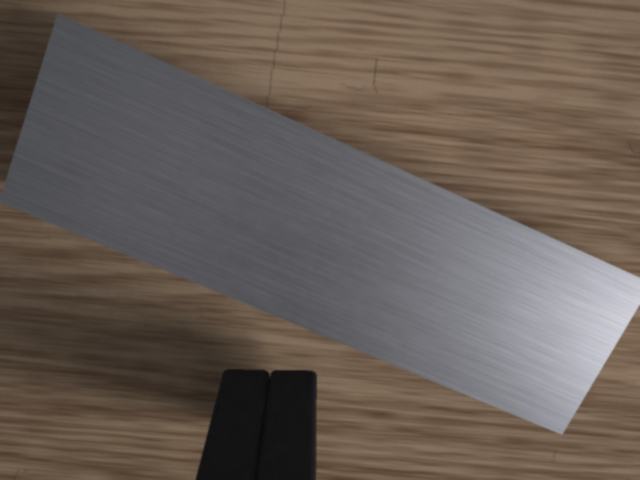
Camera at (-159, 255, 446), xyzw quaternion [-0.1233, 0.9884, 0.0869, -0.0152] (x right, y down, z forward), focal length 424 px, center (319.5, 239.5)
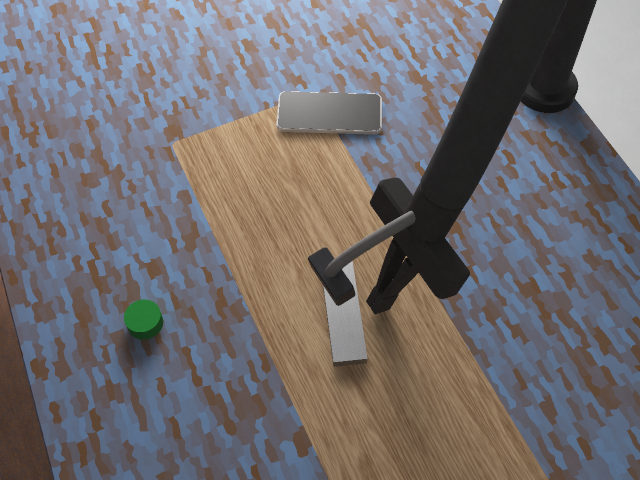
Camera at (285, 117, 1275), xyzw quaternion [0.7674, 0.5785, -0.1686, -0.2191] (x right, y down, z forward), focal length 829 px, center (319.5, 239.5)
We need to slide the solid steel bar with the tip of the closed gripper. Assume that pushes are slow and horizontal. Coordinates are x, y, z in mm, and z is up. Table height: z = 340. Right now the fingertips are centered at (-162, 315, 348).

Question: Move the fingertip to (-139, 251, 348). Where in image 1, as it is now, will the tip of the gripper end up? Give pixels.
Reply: (234, 125)

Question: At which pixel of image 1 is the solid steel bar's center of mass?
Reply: (332, 238)

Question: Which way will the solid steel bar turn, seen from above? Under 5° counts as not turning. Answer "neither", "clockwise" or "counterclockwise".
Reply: clockwise
